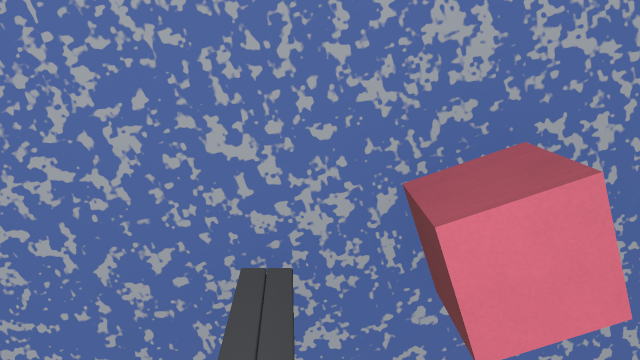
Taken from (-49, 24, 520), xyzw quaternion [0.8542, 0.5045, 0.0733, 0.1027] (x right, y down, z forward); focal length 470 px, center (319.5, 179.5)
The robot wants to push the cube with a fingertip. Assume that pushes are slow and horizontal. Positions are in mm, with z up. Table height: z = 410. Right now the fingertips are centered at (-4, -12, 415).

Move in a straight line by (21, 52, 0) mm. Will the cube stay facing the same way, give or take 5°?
No.
